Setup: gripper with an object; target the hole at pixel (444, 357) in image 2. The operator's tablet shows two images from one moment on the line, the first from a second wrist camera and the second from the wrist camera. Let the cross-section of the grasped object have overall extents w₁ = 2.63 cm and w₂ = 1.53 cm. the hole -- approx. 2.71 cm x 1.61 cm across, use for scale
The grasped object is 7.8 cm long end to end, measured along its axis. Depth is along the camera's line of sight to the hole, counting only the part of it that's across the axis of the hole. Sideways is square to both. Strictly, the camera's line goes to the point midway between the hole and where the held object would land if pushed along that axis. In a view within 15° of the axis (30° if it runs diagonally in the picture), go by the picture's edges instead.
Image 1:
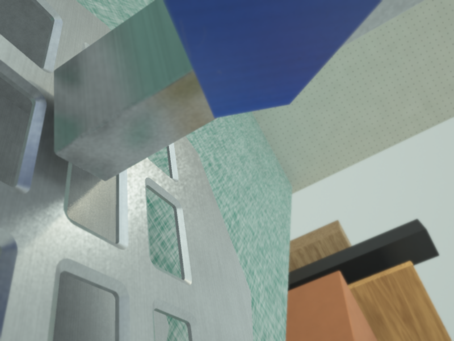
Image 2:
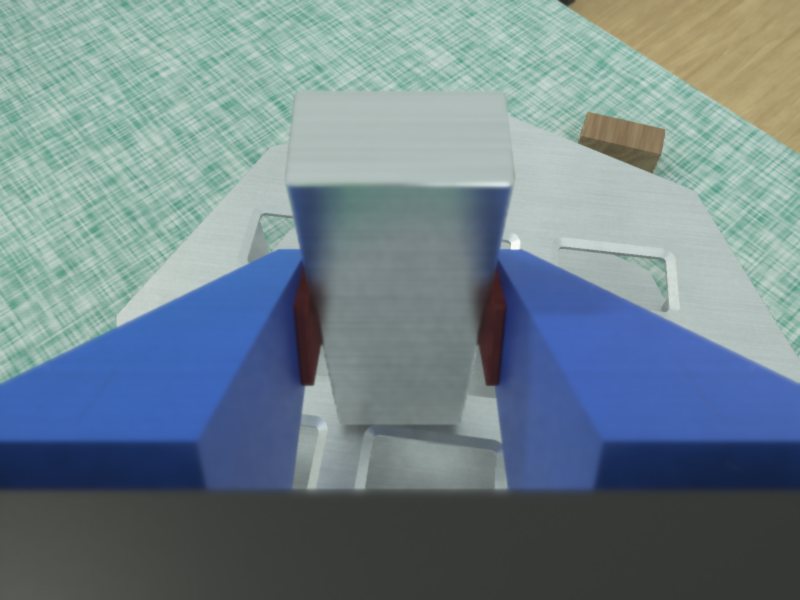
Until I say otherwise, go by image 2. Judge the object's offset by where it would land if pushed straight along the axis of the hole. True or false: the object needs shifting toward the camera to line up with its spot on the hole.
False
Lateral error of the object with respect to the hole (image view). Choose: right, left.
Left
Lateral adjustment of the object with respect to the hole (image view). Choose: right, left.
Right
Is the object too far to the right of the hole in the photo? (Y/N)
N
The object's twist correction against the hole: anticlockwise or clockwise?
The twist correction is clockwise.
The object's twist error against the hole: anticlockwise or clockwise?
The twist error is anticlockwise.
